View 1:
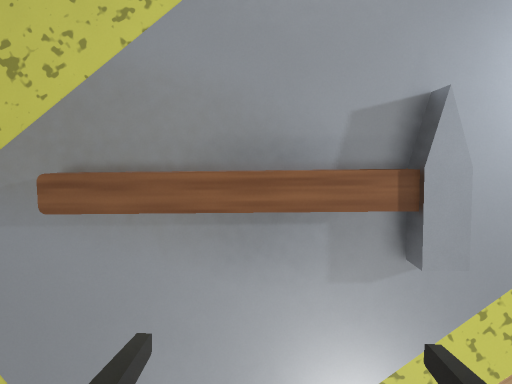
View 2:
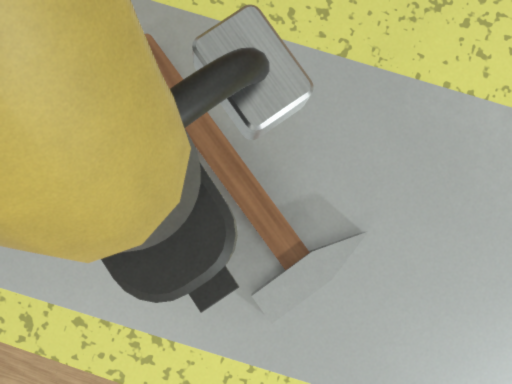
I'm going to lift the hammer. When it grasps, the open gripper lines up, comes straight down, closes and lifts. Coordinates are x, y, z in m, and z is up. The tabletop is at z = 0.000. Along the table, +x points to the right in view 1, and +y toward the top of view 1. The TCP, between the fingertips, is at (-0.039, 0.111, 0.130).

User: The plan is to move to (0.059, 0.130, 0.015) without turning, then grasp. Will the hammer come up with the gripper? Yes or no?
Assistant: Yes

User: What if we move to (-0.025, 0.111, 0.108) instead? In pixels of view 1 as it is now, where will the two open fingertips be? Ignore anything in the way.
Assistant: (203, 316) and (437, 325)

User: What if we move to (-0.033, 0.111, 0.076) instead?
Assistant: (196, 290) and (391, 297)
